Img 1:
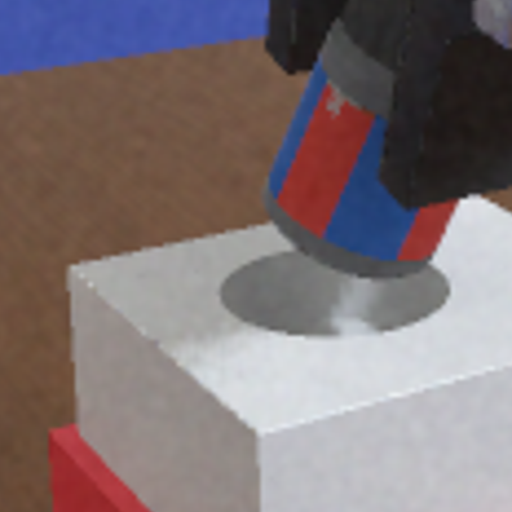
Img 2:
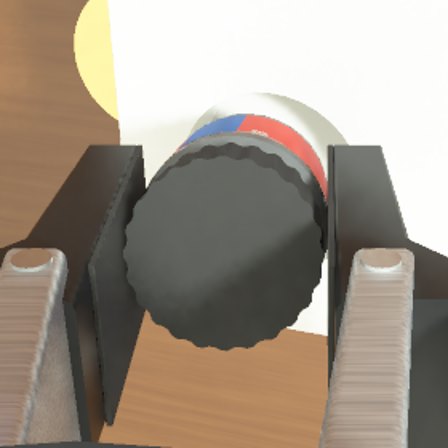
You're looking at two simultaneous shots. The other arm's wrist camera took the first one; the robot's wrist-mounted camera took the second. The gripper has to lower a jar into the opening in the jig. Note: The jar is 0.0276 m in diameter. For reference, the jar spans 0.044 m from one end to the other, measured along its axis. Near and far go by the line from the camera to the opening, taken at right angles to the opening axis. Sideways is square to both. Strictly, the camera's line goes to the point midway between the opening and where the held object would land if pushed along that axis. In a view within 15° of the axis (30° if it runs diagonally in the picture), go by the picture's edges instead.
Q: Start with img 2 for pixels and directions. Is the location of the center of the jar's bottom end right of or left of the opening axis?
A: Left
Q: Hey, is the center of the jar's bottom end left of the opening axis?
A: Yes
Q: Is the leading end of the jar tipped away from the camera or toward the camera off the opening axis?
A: Away
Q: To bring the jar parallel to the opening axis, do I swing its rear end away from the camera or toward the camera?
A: Away
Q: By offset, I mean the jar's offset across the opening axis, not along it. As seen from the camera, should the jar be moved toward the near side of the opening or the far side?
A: far
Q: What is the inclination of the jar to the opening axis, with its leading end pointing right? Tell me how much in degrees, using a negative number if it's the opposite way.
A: -4
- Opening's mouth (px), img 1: (335, 289)
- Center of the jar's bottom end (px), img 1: (343, 233)
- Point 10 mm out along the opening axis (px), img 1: (334, 227)
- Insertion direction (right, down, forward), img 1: [-0.02, 0.95, 0.32]
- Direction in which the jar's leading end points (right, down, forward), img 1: [-0.39, 0.84, 0.38]
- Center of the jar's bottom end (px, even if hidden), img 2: (248, 191)
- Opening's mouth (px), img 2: (271, 183)
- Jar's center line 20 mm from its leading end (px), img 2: (238, 215)
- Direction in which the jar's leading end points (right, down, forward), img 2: [0.00, -0.18, 0.98]
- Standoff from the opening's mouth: 8.2 mm
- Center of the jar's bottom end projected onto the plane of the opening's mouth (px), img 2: (265, 172)
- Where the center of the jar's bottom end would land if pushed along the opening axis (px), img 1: (344, 283)
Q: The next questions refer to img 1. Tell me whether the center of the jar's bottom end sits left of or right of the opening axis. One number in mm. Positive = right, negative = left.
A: 1.3
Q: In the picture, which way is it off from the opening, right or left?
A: right
